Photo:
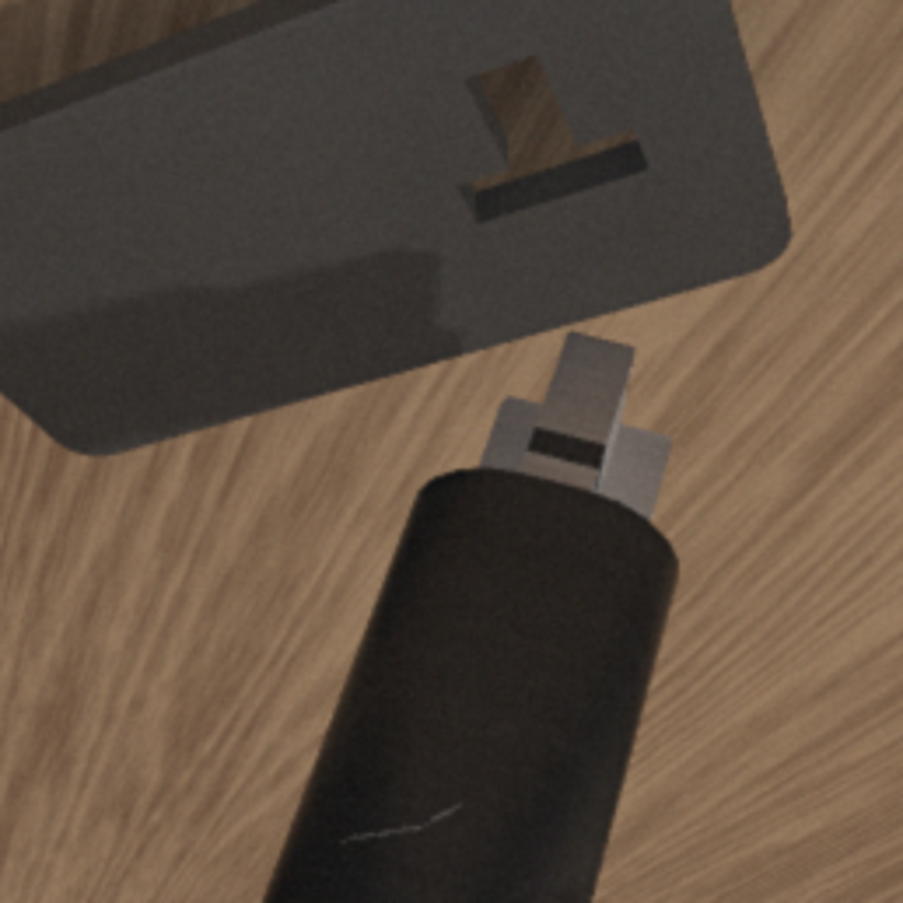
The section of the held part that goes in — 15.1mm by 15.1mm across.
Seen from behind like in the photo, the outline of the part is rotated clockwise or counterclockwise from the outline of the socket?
clockwise

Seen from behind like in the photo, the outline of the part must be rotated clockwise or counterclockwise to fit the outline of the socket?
counterclockwise

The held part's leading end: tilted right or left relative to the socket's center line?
Right

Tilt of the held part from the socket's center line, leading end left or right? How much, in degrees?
Right, 18 degrees

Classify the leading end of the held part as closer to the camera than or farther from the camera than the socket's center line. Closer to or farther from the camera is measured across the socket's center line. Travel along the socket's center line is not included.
Farther

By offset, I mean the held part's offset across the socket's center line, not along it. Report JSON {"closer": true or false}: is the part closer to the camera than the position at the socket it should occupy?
{"closer": false}

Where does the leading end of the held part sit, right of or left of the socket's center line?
Right

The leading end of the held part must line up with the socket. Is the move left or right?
Left

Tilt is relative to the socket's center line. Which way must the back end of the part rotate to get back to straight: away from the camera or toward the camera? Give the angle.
Away from the camera, 6°

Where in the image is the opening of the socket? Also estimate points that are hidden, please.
(532, 135)

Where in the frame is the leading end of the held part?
(592, 395)

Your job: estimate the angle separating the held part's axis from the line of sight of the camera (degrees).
51 degrees

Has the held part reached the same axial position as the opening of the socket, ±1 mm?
No

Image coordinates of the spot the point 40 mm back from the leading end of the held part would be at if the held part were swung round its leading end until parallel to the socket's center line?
(635, 847)

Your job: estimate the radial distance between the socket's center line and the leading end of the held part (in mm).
14.5 mm
